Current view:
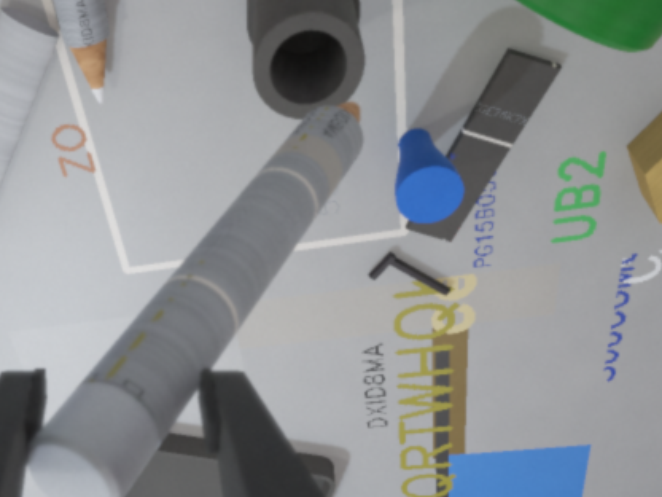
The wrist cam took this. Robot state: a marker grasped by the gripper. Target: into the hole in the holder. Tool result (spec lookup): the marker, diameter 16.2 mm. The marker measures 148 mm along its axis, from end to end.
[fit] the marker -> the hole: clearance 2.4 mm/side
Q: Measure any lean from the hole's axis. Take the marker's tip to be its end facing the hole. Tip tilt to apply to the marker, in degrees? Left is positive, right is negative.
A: +20°
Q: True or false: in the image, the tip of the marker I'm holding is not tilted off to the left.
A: True
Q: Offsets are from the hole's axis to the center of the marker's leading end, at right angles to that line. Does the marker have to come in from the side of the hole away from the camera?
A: Yes
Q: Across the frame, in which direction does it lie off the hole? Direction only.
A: right
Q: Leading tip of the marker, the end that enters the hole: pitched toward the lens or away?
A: Away
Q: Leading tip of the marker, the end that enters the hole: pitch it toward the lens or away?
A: Toward the lens
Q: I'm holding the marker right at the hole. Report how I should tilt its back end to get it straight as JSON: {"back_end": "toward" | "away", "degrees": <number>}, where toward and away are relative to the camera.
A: {"back_end": "away", "degrees": 7}
